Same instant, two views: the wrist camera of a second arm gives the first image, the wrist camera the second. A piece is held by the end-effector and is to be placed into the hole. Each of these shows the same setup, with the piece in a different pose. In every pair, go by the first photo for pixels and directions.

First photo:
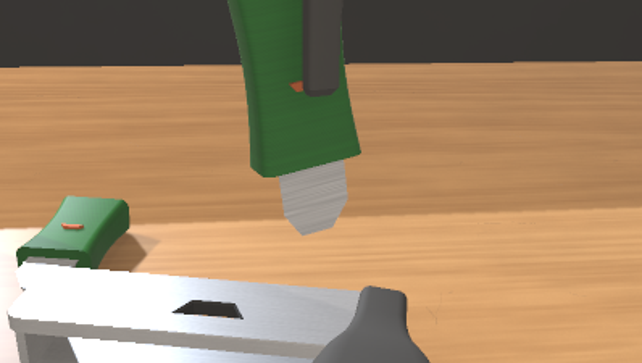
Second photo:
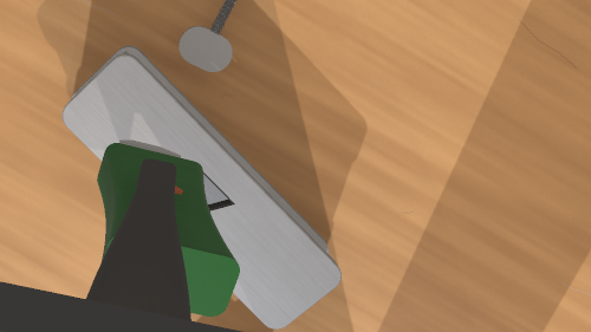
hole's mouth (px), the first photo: (210, 308)

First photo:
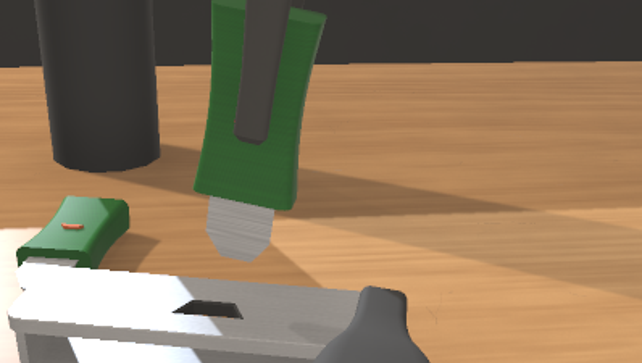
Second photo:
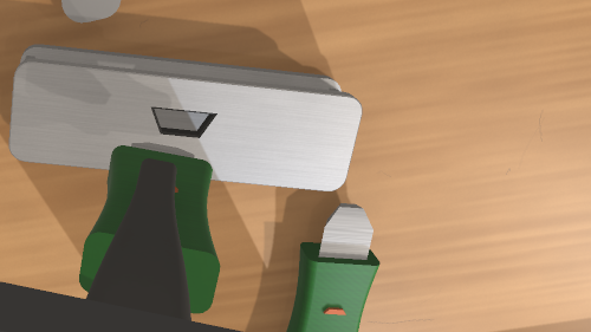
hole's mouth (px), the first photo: (210, 308)

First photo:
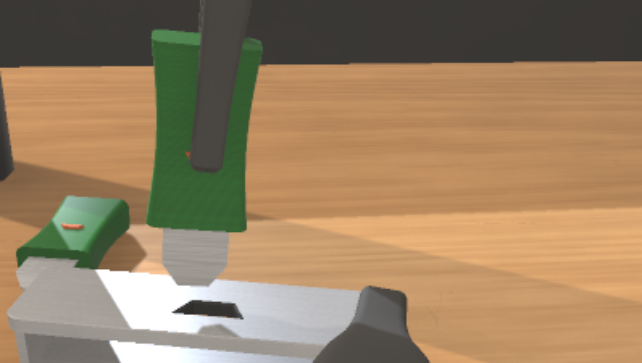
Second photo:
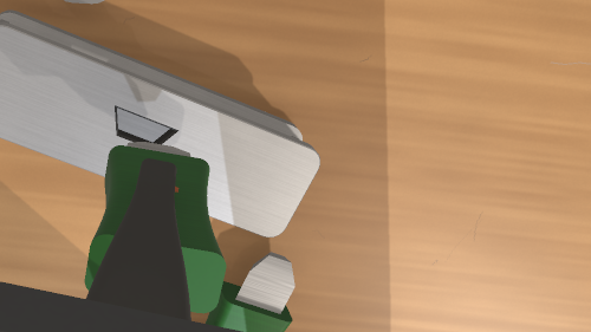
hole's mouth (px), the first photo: (210, 308)

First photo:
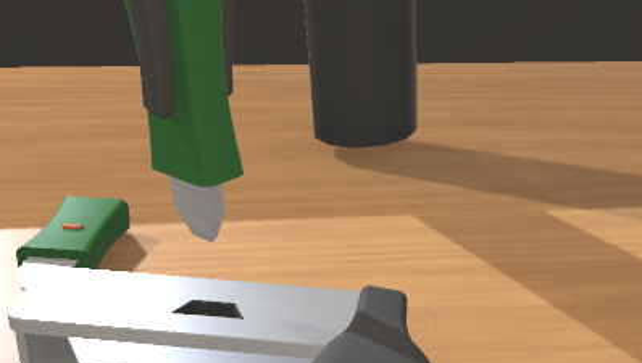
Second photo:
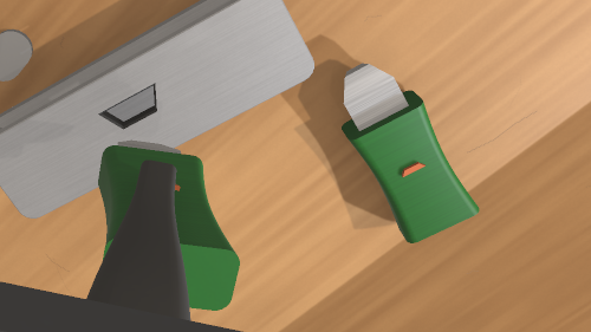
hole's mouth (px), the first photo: (210, 308)

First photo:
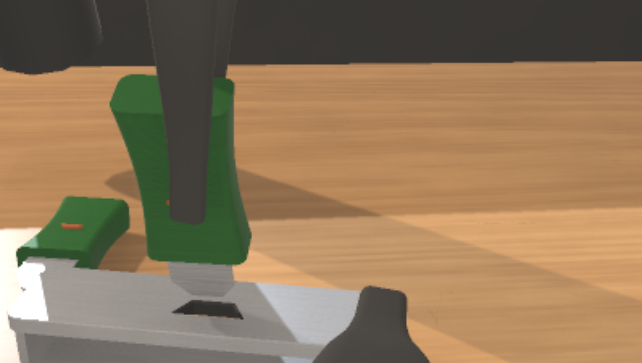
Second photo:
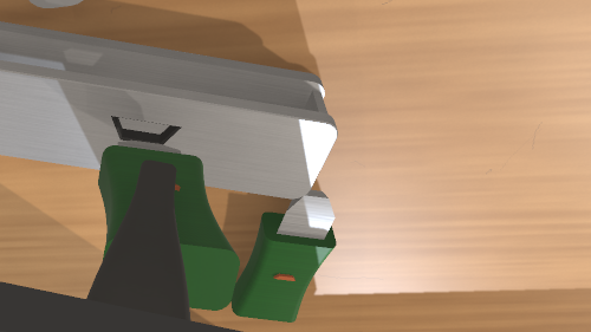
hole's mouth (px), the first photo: (210, 308)

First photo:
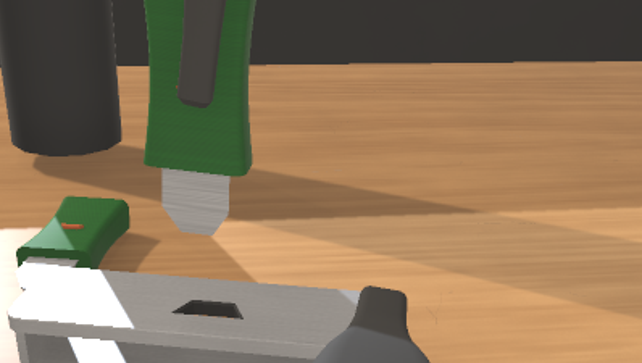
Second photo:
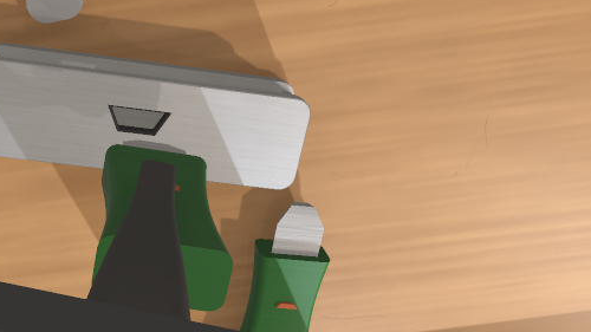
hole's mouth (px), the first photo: (210, 308)
